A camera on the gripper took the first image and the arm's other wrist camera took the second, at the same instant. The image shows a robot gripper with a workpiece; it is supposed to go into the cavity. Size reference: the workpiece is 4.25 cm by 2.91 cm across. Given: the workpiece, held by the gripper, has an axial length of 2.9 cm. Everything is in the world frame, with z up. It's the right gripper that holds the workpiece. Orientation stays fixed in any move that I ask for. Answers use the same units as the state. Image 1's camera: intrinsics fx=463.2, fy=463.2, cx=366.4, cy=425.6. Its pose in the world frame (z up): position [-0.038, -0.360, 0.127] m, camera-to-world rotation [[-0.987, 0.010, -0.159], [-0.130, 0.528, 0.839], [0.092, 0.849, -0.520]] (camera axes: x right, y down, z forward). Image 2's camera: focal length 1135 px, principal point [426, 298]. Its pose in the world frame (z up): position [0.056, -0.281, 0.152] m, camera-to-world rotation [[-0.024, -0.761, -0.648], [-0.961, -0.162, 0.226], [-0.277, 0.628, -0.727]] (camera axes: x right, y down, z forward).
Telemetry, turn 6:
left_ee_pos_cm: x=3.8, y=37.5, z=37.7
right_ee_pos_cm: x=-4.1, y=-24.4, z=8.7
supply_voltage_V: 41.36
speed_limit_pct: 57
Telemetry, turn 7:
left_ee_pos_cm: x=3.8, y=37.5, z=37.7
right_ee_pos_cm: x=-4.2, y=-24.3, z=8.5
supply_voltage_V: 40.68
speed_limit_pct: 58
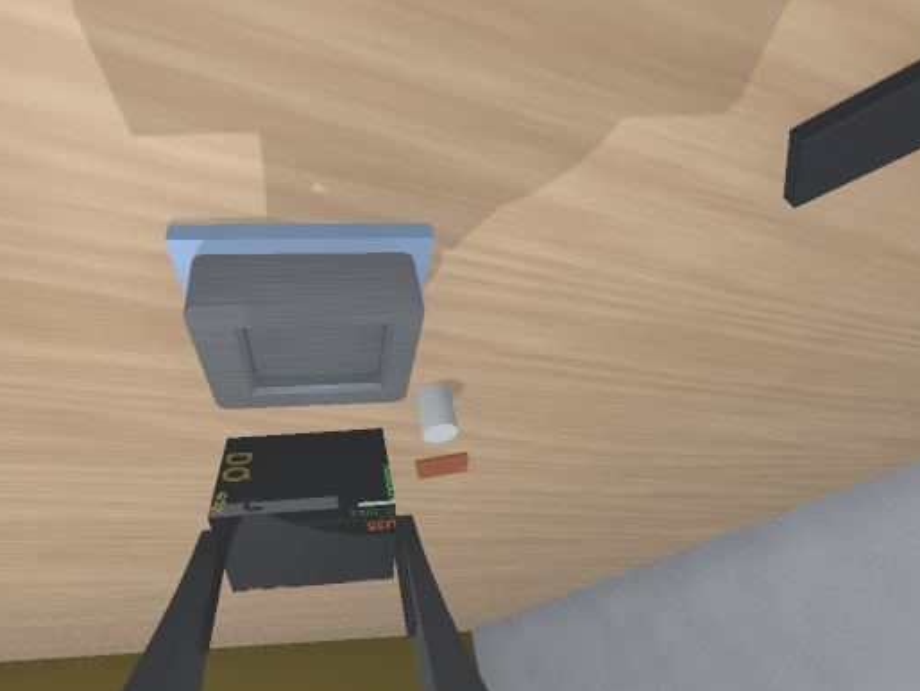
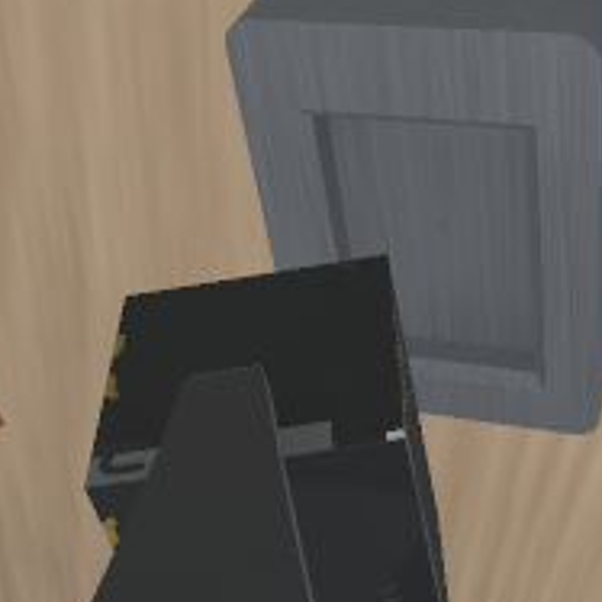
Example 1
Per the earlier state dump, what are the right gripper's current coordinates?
x=-4.2, y=-24.3, z=8.5
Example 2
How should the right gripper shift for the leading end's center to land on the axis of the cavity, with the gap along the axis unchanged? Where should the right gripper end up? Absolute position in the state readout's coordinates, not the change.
x=-4.5, y=-24.9, z=8.5
